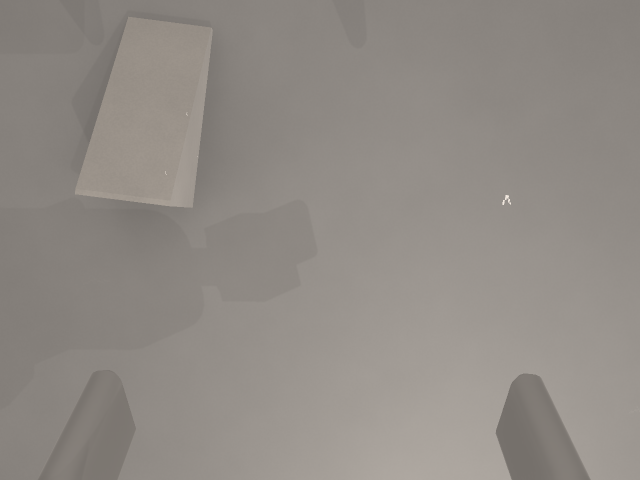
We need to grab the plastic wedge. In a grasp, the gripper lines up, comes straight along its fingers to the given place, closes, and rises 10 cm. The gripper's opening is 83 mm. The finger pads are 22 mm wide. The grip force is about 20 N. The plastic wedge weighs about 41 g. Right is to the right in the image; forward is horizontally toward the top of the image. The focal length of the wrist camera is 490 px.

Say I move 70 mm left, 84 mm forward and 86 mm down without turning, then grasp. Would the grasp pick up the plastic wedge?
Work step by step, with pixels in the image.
Open fingertips: [31, 106] and [243, 108]
Their height above the table: 15 mm
Way in: clear.
The fingers overlap it by 20 mm from their tips.
Width at the pads: 35 mm
Once gripped, the pads press on it about 5° from head-on.
Weight: about 41 g
Center of mass: [150, 134]
The pads can hold that.
Answer: Yes

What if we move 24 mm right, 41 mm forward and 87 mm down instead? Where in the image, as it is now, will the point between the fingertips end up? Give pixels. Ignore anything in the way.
[378, 216]
